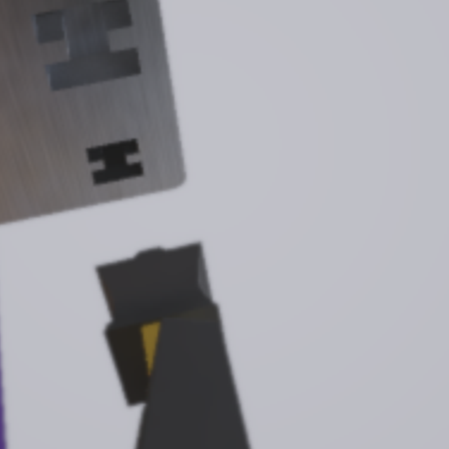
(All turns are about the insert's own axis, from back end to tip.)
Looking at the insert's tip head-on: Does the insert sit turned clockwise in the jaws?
yes
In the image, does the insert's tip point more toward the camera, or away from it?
away
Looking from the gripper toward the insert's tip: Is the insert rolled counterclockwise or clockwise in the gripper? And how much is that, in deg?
16° counterclockwise
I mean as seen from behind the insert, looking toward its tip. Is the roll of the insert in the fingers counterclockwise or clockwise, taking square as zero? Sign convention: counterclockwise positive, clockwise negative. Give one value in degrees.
16
